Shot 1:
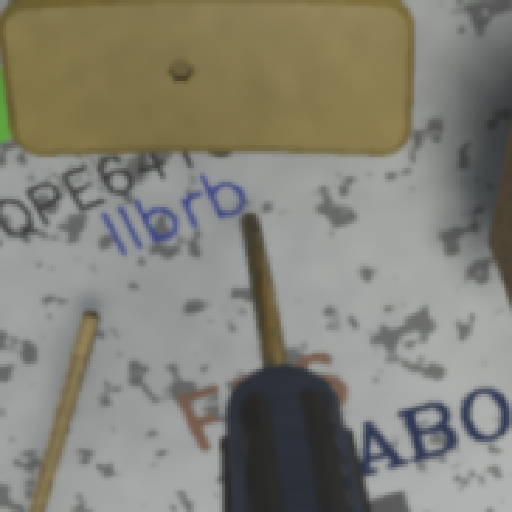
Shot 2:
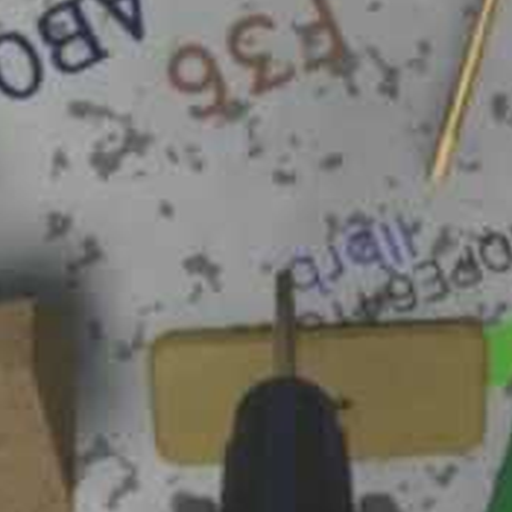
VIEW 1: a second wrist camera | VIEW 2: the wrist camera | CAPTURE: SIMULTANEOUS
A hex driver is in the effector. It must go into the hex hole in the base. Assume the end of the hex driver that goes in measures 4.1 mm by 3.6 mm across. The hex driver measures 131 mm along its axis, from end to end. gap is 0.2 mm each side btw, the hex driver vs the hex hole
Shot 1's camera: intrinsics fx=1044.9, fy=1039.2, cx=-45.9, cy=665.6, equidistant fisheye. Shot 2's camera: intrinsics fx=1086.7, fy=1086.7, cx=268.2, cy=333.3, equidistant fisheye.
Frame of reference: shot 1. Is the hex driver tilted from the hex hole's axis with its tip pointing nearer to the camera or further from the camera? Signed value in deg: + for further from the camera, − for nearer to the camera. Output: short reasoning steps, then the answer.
If it were straight, the hex driver would be seen about 22° from end-on
It's seen about 21° from end-on
Its tail end leans 22 - 21 = 1° nearer to the camera, so its tip points further from the camera
Final answer: 1
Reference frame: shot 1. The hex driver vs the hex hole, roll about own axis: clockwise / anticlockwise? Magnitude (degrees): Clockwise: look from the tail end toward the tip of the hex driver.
Can't tell exactly from this view: somewhere between 20° clockwise and 13° anticlockwise. I'd look again from closer, or from another side.
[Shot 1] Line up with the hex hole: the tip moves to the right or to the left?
Left
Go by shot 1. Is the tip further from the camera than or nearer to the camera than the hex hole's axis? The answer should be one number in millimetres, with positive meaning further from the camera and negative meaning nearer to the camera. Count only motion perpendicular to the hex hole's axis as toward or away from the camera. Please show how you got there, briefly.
Shot 1: tip at [249, 220], hex hole at [181, 71]
Shot 2: tip at [284, 276], hex hole at [343, 402]
Let g be the gap along the axis, d the offset away from shot 1's camera, and s the offset to the right in shot 1
s ≈ 9.6 mm
In shot 1 it looks 30.1 mm out along the axis: 0.24 g + 0.97 d - 0.09 s = 30.1
In shot 2 it looks -29.1 mm out along the axis: 0.4 g - 0.92 d - 0.04 s = -29.1
Solving: g = 1.0 mm, d = 31.7 mm
Final answer: 31.7
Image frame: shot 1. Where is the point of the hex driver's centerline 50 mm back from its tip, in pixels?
[270, 333]
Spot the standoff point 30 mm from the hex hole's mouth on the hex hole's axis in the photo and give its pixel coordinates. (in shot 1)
[183, 114]
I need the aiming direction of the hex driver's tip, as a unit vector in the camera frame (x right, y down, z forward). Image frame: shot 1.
[0.17, -0.71, 0.68]
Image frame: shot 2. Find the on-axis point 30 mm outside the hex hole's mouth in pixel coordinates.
[352, 460]
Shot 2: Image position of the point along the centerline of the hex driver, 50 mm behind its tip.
[285, 363]
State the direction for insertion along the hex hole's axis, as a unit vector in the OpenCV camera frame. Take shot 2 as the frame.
[0.00, -0.33, 0.94]
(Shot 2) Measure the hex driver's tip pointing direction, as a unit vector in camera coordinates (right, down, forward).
[0.01, -0.35, 0.94]
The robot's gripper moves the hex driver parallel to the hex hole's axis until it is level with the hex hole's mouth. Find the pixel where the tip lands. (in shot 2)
[284, 275]
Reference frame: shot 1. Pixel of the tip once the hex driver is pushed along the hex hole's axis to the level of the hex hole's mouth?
[249, 218]
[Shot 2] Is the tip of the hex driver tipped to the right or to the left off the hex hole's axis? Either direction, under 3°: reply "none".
none
